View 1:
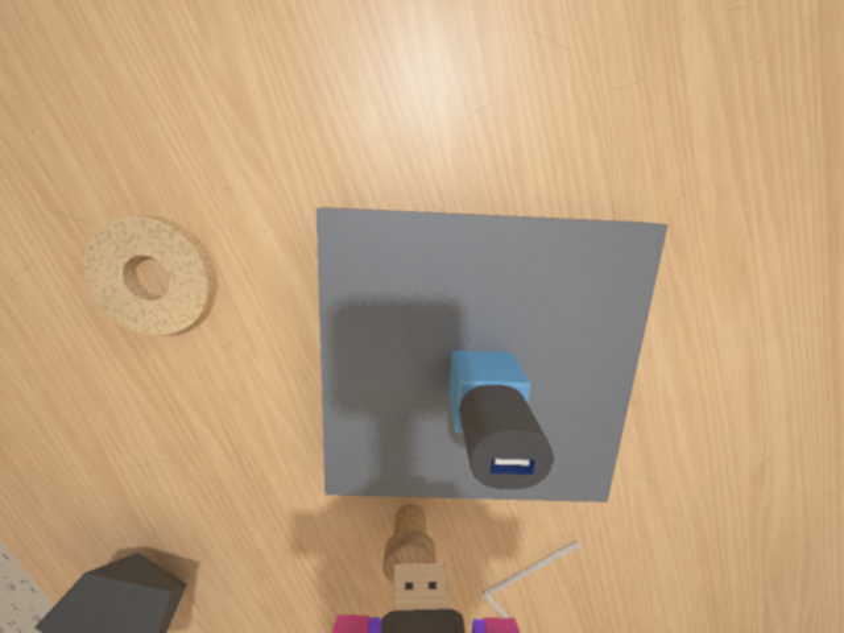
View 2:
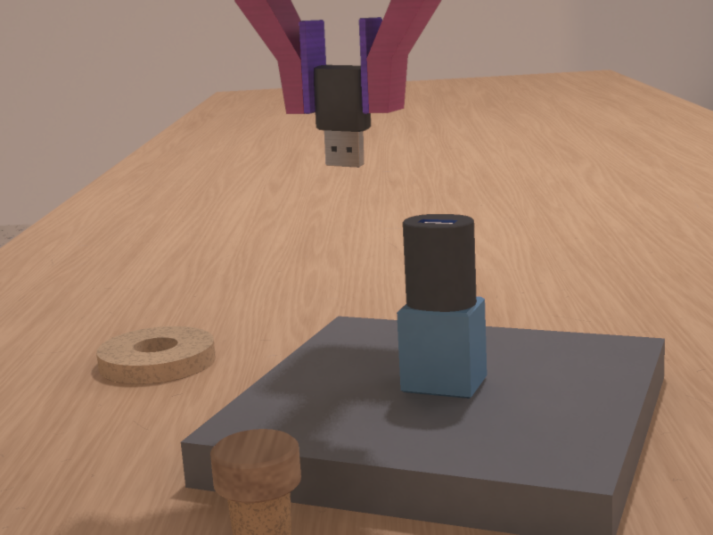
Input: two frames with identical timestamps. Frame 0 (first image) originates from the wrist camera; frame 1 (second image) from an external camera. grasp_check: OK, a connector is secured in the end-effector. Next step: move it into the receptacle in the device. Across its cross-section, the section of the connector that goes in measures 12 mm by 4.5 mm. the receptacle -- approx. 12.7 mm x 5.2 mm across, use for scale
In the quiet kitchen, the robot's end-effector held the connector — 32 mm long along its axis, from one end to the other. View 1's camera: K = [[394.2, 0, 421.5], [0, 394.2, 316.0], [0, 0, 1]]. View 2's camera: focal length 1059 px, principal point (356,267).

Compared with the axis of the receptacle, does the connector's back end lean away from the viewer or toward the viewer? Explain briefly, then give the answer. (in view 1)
If it were straight, the connector would be seen about 49° from end-on
It's seen about 52° from end-on
Its back end leans 52 - 49 = 3° away from the viewer, so its tip points toward the viewer
Answer: away
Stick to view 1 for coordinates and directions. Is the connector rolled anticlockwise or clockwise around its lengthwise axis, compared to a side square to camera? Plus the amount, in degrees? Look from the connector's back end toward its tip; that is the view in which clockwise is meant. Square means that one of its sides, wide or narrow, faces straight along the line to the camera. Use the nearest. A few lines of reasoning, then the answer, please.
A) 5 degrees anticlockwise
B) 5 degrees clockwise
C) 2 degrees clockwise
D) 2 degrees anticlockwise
Across its tip, its midline runs from (394,570) to (443,569)
Square to the camera, that would run from (394,571) to (443,567)
So it's rolled about 5° clockwise
Answer: B
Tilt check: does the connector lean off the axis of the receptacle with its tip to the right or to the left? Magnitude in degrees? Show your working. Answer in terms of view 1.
Tip at (418,569)
10 mm back along its center line: (421,612)
If it were straight, that would be at (419,611)
The difference has a component of 1.5 px to the right
At about 4.57 px/mm, that's 1.5 / 4.57 = 0.3 mm
Its back end leans asin(0.3 / 10) = 2° that way, so its tip points to the left
Answer: left, 2 degrees
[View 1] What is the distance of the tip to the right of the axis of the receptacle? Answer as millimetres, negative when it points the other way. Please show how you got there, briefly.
Tip at (418,569), receptacle at (512,466)
Gap along the axis ≈ 21.2 mm
Pushed straight in, it lands at (418,504)
Its miss has a component of 99.2 px to the left
Scale that way ≈ 3.46 px/mm
Offset = 99.2 / 3.46 = 28.7 mm
Answer: -28.7
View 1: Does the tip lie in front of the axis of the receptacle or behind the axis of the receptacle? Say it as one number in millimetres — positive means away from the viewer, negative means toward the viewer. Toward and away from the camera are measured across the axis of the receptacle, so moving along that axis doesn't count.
7.9
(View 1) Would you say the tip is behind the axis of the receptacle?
yes
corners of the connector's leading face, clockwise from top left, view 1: (394,563), (444,562), (443,575), (393,576)
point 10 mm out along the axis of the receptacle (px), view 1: (521,491)
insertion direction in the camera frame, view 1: [-0.02, -0.29, 0.96]
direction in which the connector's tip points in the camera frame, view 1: [-0.06, -0.34, 0.94]
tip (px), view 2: (344,165)
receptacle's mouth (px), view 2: (437,221)
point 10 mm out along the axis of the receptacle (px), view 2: (436,191)
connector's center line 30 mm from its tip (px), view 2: (341,72)
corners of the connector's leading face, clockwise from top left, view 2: (325,165), (330,162), (364,164), (359,167)
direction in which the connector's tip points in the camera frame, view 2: [0.03, 0.95, 0.32]
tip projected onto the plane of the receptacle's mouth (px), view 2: (348,228)
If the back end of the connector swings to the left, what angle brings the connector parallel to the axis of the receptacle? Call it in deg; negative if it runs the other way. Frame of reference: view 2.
1
